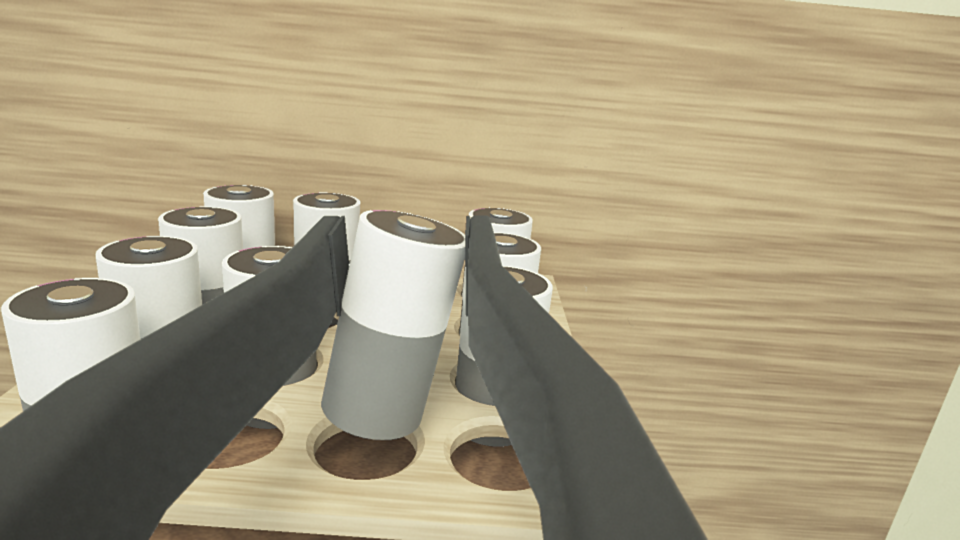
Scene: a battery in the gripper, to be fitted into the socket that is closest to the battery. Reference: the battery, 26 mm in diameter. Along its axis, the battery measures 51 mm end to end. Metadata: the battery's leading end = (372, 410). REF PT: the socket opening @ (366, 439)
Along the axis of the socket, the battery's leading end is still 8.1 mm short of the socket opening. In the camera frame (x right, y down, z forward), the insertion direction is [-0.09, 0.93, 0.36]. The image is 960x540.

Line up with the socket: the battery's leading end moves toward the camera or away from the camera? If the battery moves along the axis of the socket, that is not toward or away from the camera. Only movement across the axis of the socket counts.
Toward
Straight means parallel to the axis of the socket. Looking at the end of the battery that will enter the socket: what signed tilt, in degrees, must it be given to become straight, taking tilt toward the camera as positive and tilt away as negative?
-2.0°
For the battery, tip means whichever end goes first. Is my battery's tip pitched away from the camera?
No.
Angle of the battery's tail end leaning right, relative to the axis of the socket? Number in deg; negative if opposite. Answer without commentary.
10.0
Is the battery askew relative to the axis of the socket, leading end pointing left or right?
Left
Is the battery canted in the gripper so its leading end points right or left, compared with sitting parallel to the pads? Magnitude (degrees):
Left, 14.9 degrees
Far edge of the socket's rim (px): (367, 410)
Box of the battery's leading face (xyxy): [321, 383, 421, 440]
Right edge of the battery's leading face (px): (421, 417)
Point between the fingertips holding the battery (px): (407, 254)
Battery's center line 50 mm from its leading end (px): (415, 226)
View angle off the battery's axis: 58.1 degrees
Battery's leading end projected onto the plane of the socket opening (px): (371, 436)
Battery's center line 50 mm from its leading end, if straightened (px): (378, 224)
